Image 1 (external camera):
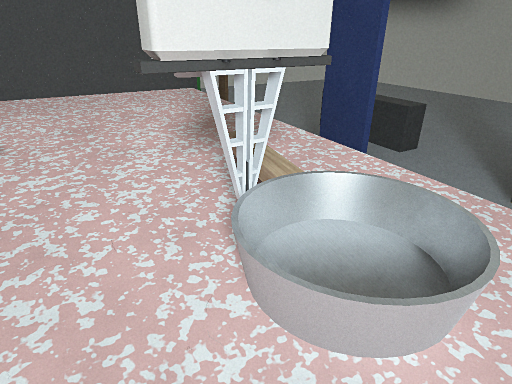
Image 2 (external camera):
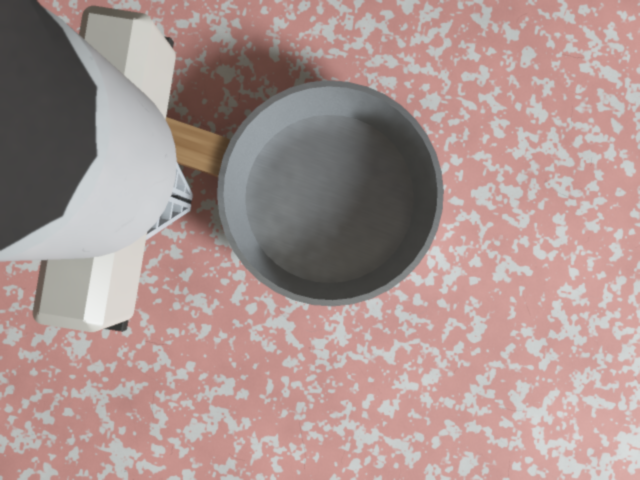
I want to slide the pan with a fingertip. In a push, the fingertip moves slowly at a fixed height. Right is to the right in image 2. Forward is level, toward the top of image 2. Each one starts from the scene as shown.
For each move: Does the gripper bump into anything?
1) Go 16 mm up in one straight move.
No
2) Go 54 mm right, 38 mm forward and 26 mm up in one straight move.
Yes
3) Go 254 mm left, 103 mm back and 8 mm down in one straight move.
No
